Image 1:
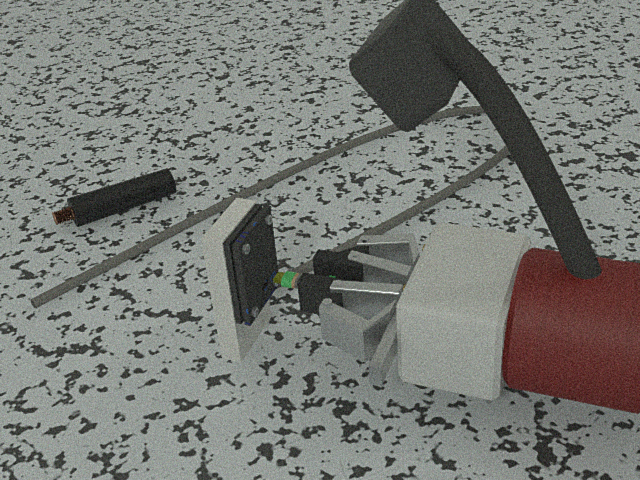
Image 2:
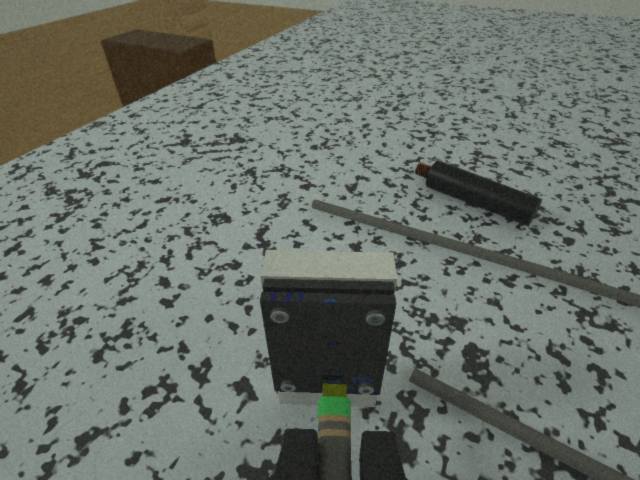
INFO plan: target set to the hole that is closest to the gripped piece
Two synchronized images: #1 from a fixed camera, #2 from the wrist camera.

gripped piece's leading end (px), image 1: x=275, y=277
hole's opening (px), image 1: x=265, y=285
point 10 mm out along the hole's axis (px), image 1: x=282, y=288
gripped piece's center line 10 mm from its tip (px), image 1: x=293, y=280
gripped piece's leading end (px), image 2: x=334, y=386
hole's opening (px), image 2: x=332, y=377
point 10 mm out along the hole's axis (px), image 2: x=332, y=405
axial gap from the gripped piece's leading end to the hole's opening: 6.8 mm
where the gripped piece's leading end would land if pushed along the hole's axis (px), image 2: x=334, y=367
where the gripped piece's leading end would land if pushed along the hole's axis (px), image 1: x=264, y=275
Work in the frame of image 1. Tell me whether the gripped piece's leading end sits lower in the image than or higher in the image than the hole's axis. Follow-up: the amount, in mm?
5.3 mm higher
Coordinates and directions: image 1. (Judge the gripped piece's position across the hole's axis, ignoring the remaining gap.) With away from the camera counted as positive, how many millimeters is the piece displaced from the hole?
-3.8 mm
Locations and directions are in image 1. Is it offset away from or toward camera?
Toward
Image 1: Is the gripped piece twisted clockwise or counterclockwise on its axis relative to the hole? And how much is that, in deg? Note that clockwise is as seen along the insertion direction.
3° clockwise
